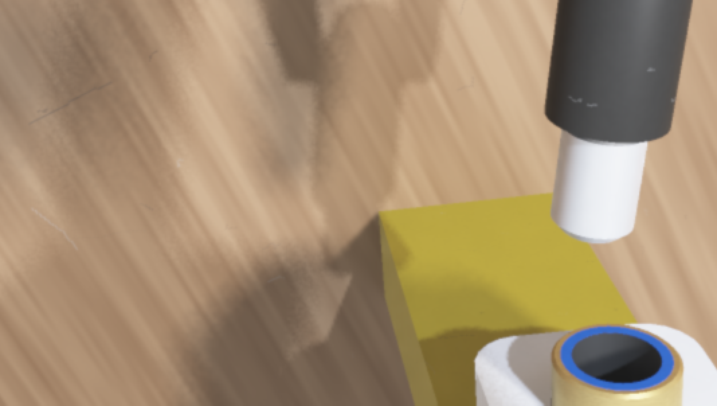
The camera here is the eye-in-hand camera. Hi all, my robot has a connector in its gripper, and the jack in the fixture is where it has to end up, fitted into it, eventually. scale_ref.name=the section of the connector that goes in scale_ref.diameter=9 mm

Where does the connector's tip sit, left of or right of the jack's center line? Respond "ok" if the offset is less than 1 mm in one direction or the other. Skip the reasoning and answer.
left
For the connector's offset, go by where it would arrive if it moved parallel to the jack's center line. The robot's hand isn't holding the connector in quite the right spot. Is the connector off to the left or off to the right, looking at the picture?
It's off to the left.
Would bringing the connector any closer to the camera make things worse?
No
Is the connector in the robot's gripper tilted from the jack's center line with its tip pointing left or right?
left
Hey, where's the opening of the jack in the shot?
(616, 357)
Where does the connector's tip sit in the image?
(590, 229)
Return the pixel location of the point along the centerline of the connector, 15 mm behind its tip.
(608, 108)
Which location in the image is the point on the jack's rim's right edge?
(662, 361)
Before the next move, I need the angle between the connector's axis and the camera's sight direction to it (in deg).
62
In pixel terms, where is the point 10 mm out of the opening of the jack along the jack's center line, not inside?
(617, 282)
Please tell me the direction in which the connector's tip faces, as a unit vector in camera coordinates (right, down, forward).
[0.00, 0.92, 0.38]
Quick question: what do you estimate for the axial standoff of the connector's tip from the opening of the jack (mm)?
14.2
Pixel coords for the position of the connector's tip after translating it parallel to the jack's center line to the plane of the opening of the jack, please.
(589, 334)
